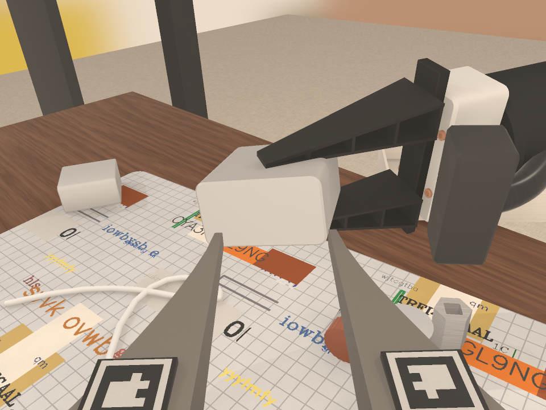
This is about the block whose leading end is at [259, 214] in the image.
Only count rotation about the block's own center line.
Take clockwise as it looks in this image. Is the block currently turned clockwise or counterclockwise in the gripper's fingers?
Counterclockwise
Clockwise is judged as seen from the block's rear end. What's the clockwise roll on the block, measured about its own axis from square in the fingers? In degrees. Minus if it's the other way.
10.4
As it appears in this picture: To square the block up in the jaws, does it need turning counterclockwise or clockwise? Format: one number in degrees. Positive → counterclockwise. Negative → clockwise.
-10.4
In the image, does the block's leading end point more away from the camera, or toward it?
Toward
